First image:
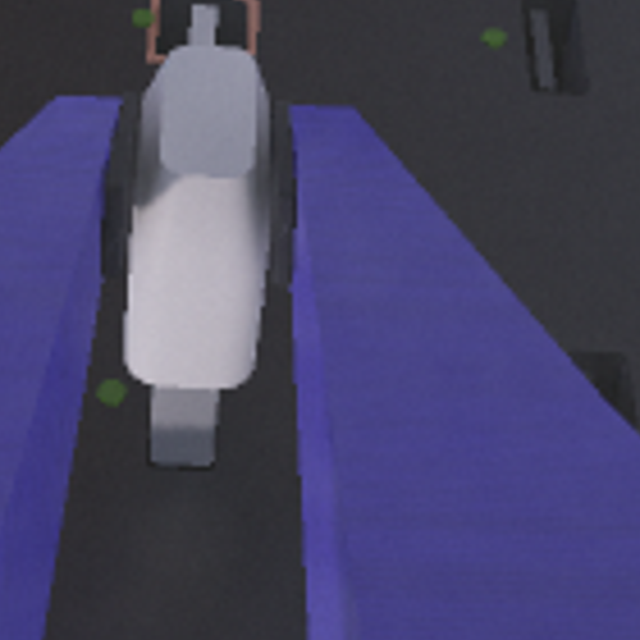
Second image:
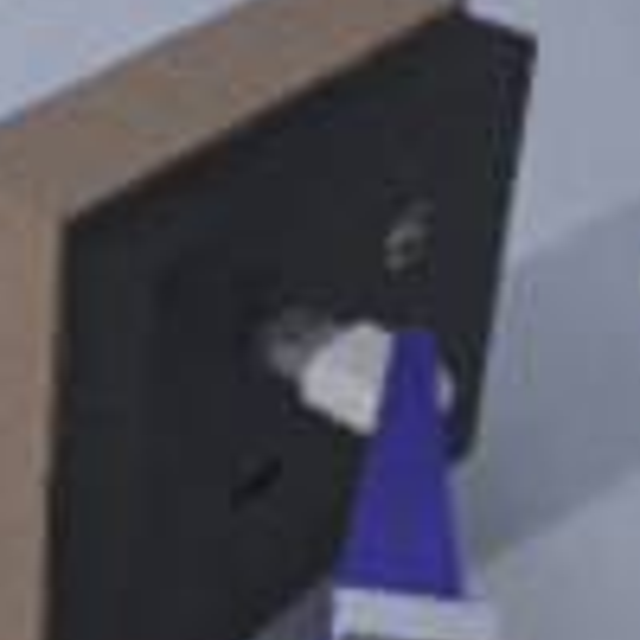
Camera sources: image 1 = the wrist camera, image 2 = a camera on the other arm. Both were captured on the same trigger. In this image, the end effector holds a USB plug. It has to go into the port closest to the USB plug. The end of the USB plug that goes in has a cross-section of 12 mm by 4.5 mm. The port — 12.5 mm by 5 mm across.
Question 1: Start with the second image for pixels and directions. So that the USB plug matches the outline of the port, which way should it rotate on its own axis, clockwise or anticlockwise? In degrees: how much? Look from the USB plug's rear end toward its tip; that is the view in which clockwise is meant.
0 deg
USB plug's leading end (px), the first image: (183, 396)
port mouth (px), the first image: (184, 397)
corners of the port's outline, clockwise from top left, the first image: (154, 328), (221, 331), (215, 471), (145, 468)
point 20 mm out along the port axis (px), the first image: (195, 215)
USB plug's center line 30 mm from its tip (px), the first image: (209, 111)
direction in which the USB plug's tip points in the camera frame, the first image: [-0.07, 0.73, 0.68]
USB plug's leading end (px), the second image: (272, 329)
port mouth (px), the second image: (271, 328)
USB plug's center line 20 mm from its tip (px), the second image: (376, 381)
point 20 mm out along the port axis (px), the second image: (376, 378)
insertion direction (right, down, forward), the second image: [-0.77, -0.33, 0.54]
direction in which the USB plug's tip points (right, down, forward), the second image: [-0.77, -0.35, 0.54]
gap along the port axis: 0.2 mm
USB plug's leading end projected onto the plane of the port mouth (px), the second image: (271, 328)
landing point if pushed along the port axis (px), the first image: (182, 398)
